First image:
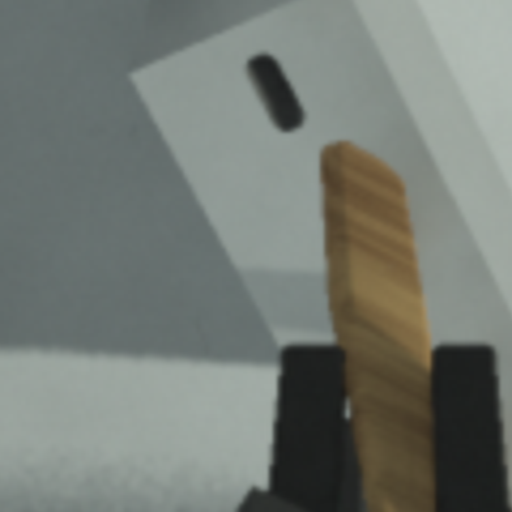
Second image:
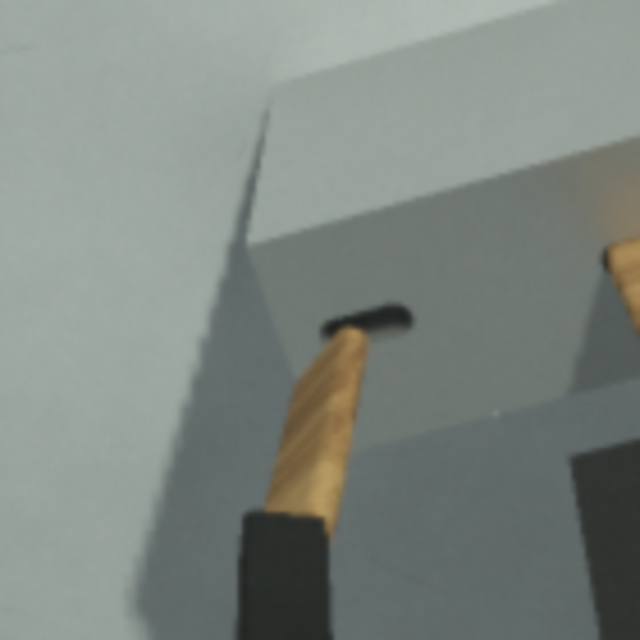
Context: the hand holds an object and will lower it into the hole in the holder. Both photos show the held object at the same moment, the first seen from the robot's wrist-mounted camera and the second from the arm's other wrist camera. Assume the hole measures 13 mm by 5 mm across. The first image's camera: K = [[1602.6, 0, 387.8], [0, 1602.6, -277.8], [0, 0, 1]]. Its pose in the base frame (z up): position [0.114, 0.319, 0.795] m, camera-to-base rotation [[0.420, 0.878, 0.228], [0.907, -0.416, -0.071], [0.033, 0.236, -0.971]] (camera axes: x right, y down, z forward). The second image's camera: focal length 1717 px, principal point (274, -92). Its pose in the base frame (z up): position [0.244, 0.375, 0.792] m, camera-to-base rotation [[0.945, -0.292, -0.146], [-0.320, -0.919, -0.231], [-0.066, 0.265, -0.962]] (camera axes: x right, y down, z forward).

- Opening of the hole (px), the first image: (275, 92)
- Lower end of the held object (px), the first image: (360, 157)
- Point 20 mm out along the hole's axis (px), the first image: (269, 163)
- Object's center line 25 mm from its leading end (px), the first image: (371, 254)
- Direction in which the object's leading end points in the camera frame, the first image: [-0.07, -0.16, 0.98]
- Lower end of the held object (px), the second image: (334, 350)
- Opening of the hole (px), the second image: (366, 327)
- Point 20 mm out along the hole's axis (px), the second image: (364, 409)
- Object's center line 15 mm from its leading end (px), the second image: (320, 415)
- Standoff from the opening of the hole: 27.5 mm
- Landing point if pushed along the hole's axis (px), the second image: (341, 243)
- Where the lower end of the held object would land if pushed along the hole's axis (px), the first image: (357, 61)
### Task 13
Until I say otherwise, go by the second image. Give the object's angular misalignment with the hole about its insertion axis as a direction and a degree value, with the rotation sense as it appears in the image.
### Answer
anticlockwise 33.5 deg
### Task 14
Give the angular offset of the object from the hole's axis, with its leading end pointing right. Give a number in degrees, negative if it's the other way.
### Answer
+4.1
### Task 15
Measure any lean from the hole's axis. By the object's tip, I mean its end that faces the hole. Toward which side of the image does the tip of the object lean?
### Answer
Right
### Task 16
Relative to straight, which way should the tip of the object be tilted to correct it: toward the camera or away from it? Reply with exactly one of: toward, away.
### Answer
toward
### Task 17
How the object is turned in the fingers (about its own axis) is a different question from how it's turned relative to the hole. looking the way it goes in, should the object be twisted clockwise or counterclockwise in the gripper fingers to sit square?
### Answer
counterclockwise
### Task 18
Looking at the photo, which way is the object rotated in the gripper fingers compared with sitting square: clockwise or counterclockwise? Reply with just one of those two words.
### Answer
clockwise
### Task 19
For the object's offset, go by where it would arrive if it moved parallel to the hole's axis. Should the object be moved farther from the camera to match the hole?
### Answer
Yes
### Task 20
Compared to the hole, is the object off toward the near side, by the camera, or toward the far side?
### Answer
Toward the near side, 12.1 mm.
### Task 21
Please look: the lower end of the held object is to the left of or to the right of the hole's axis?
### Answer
Left
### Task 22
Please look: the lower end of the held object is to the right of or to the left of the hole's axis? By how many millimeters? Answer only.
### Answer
Left, 3.8 mm
